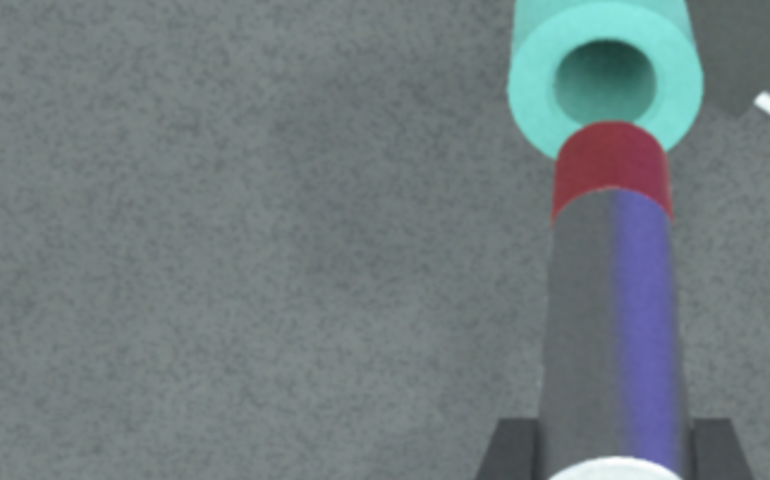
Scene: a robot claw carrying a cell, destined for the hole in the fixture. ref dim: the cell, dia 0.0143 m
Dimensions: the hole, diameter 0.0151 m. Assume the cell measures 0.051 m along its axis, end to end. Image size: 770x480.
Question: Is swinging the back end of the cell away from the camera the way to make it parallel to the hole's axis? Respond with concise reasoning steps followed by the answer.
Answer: If it were straight, the cell would be seen about 34° from end-on
It's seen about 36° from end-on
Its back end leans 36 - 34 = 2° away from the camera, so its tip points towards the camera
So: no
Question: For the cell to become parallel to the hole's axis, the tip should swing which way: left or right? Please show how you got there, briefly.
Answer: Tip at (611, 165)
30 mm back along its center line: (613, 344)
If it were straight, that would be at (624, 336)
The difference has a component of 11.4 px left
At about 9.91 px/mm, that's 11.4 / 9.91 = 1.2 mm
Its back end leans asin(1.2 / 30) = 2° that way, so its tip points right
So: left
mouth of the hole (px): (605, 89)
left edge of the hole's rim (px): (553, 93)
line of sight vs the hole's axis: 30°
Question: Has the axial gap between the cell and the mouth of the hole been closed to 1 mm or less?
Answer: no
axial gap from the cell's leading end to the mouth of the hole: 19.3 mm
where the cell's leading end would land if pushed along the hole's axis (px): (605, 88)
